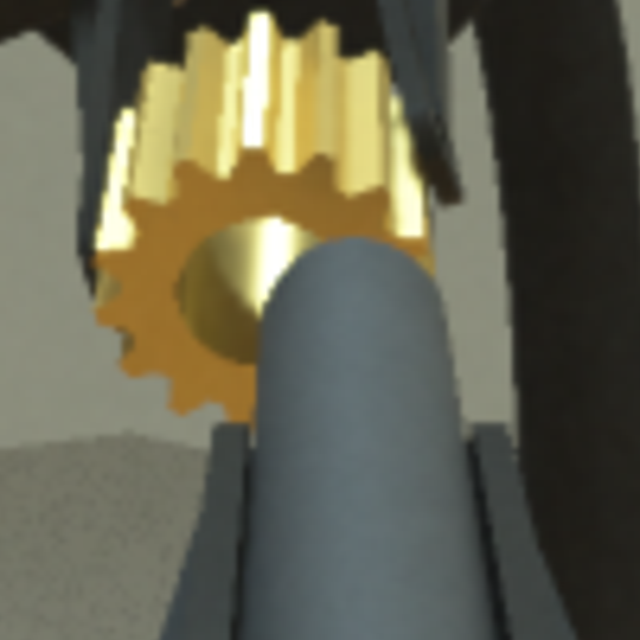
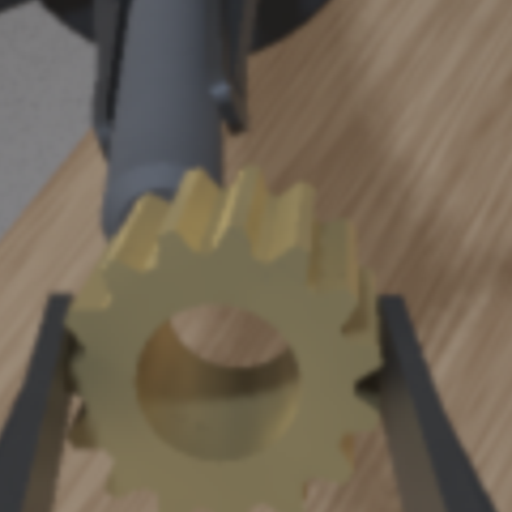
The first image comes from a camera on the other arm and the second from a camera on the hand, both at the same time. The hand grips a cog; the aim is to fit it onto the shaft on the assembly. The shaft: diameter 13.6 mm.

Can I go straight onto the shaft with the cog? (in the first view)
Not yet. Tilt the cog's back end 13° to the far side, pivoting on its leading end. Shift the cog 7 mm right and 4 mm to the near side. Then slide it straight on.
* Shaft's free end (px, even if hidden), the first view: (353, 316)
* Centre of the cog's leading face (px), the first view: (263, 295)
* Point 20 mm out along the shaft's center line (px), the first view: (349, 231)
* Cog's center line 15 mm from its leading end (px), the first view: (269, 200)
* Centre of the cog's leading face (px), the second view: (236, 300)
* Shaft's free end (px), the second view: (162, 227)
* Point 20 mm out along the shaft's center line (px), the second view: (156, 323)
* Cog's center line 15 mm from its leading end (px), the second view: (225, 351)
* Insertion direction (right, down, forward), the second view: [-0.03, -0.42, 0.91]
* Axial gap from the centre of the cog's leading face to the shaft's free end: 14 mm
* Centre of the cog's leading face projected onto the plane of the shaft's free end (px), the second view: (234, 234)
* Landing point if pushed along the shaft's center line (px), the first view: (259, 361)
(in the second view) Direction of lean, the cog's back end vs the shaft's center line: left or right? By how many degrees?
5° left
